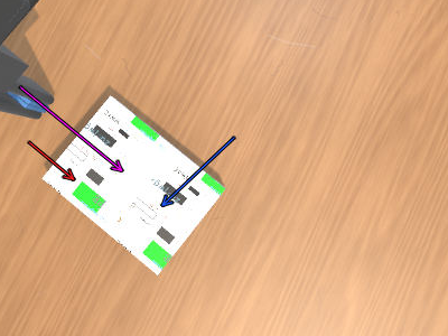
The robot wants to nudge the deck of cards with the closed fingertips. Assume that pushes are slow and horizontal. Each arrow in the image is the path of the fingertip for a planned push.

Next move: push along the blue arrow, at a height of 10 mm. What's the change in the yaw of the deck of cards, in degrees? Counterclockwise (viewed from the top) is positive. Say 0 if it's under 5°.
-27
